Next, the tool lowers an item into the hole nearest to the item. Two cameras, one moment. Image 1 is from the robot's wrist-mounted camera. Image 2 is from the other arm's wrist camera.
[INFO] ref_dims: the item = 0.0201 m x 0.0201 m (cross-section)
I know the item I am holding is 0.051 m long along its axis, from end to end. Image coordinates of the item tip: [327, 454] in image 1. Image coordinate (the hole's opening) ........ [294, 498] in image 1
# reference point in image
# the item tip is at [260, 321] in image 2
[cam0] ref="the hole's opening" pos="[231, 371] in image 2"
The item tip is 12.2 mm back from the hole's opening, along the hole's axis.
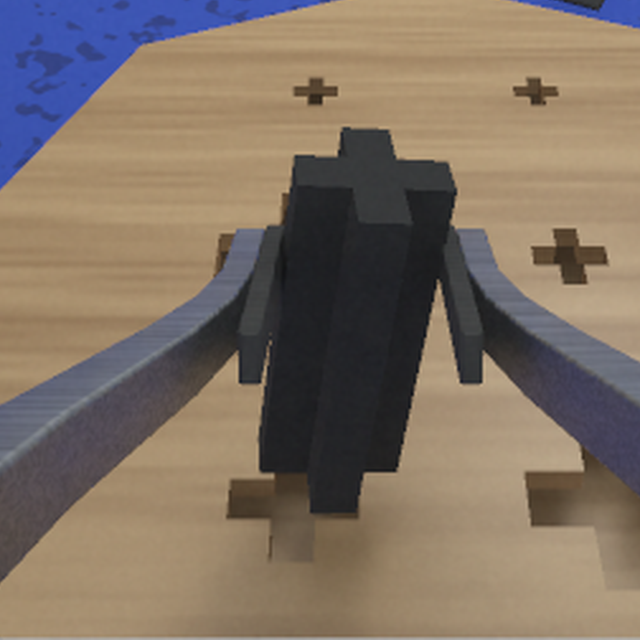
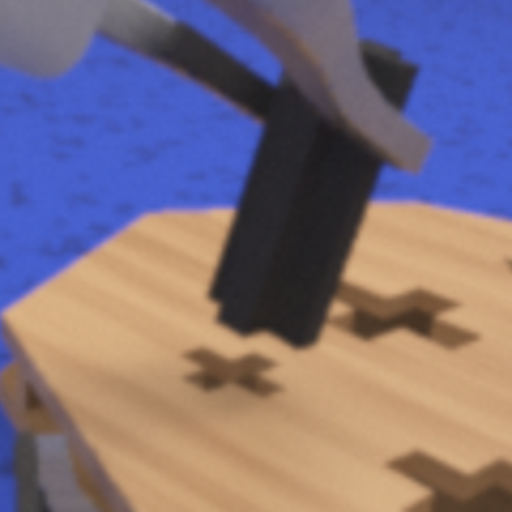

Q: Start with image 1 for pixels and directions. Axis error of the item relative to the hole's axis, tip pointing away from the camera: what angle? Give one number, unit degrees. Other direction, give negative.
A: -7
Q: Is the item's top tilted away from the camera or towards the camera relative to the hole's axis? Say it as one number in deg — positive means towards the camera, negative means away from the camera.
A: -7
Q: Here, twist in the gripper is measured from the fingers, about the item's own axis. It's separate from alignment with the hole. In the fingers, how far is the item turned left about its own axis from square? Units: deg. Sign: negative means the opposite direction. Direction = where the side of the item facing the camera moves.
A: -7
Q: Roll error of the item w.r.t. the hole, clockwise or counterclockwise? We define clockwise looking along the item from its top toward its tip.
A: counterclockwise
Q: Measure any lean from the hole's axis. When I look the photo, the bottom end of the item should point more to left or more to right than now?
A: right
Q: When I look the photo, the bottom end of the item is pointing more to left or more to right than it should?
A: left
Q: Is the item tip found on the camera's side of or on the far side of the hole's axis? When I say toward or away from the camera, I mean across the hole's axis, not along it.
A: camera's side
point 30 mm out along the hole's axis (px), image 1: [286, 375]
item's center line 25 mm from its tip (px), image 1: [348, 327]
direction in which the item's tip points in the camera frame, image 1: [-0.13, 0.87, 0.47]
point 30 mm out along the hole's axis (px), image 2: [251, 216]
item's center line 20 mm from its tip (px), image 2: [296, 218]
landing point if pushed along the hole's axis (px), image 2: [252, 383]
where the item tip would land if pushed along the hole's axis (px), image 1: [328, 501]
